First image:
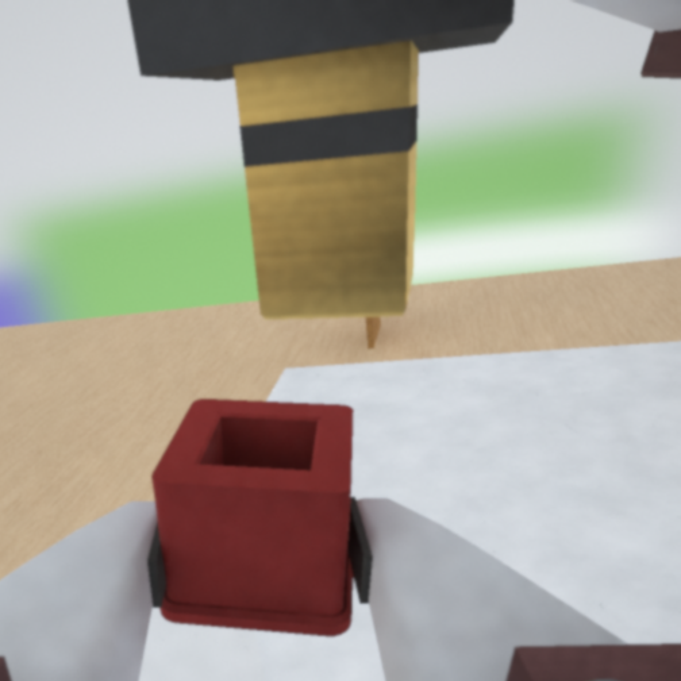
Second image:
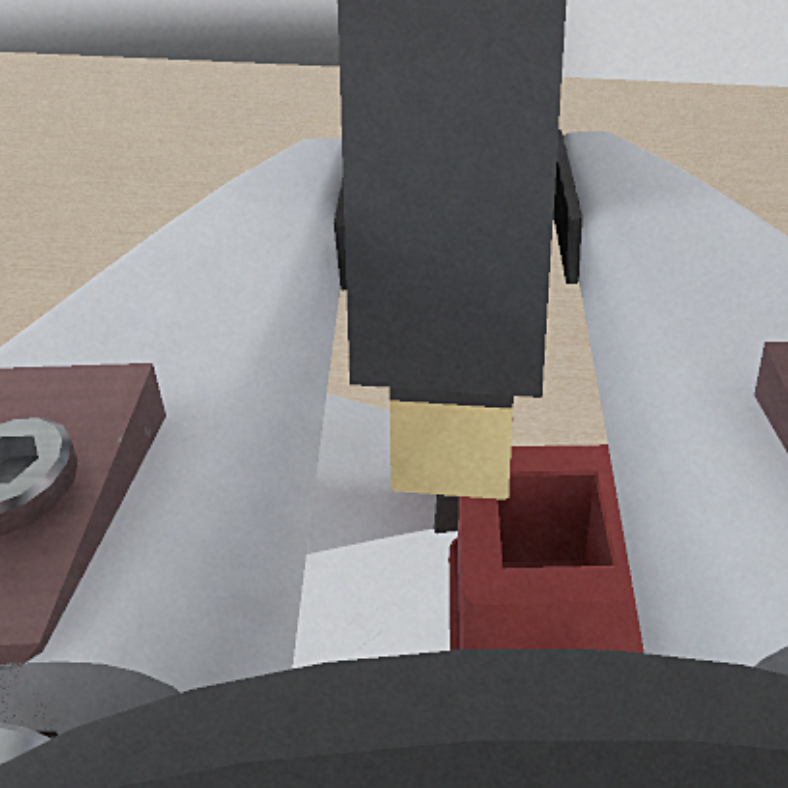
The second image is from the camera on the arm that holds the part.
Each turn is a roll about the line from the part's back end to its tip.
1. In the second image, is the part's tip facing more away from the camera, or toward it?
away
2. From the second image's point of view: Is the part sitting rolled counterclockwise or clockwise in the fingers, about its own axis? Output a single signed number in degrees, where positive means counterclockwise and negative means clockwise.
-6.0
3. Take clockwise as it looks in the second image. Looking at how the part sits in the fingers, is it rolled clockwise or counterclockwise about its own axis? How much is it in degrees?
clockwise, 6.0°
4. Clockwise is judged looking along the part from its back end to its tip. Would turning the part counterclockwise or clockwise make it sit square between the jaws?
counterclockwise
